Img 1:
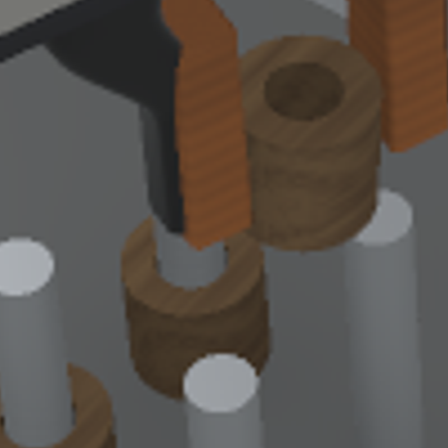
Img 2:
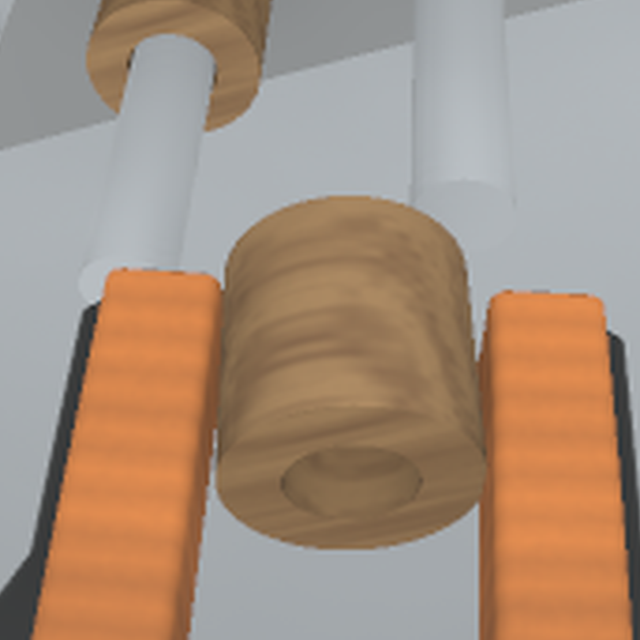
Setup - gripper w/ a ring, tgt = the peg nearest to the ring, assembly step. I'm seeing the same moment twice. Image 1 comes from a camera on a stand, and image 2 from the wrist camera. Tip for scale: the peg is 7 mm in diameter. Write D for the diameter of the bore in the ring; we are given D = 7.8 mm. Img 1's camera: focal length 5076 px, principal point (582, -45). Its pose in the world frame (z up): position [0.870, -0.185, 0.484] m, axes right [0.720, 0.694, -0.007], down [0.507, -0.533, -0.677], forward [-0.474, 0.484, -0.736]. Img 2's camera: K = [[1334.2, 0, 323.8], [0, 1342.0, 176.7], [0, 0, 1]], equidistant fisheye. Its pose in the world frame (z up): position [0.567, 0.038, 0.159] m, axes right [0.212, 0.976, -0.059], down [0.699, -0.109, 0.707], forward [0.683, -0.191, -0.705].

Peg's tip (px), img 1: (377, 217)
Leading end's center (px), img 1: (301, 196)
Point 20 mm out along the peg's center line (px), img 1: (369, 83)
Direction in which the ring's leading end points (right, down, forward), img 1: [-0.05, 0.71, 0.71]
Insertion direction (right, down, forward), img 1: [0.01, 0.68, 0.74]
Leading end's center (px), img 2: (345, 276)
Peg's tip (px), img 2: (463, 217)
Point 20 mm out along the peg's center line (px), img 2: (466, 476)
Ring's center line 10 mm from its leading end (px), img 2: (349, 410)
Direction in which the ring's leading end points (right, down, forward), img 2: [-0.01, -0.71, 0.71]
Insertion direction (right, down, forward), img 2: [0.06, -0.71, 0.70]
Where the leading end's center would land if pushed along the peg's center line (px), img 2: (350, 197)
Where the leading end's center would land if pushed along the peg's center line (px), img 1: (305, 240)
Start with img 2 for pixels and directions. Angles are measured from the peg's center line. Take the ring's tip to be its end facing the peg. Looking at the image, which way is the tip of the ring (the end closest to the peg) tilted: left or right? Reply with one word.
left
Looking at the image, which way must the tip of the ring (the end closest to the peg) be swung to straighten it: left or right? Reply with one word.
right
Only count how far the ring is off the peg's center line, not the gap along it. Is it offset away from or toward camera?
Toward
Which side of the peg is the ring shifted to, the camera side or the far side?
The camera side, 2 mm.
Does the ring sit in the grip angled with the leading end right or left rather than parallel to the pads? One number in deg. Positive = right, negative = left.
-4.1
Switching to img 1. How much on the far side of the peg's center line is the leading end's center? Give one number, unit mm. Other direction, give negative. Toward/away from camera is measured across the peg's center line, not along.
-2
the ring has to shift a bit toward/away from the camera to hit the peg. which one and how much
away, 2 mm
